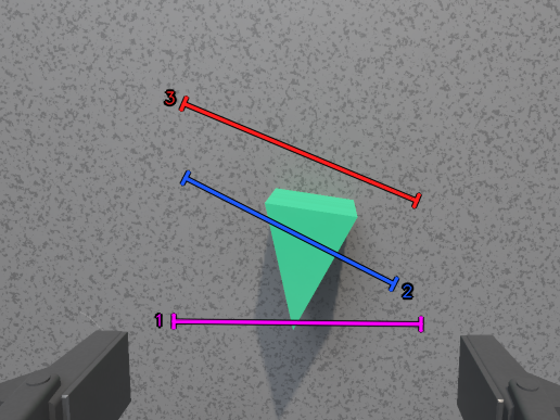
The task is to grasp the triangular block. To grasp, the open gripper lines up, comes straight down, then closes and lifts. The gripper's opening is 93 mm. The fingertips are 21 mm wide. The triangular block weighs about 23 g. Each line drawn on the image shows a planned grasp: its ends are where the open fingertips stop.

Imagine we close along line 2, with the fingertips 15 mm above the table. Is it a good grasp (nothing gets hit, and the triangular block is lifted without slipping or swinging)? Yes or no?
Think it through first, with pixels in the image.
Open fingertips: (185, 178) and (393, 284)
Way in: clear.
The fingers overlap it by 19 mm from their tips.
Width at the pads: 31 mm
Once gripped, the pads press on it head-on.
Weight: about 23 g
Center of mass: (307, 238), 2 mm horizontally from the middle of where it's gripped
The pads can hold that.
Answer: Yes
